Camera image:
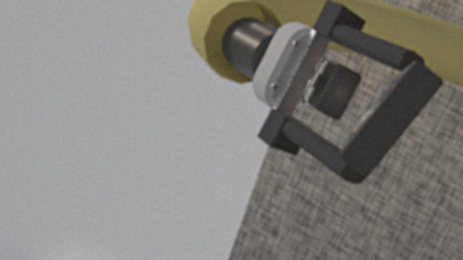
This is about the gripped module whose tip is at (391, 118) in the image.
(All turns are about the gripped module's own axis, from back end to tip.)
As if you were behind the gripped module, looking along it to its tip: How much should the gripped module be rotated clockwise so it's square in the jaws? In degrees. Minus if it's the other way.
11
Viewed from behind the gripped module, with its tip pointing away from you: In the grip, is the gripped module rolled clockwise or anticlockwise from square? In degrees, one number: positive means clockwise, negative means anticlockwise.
-11
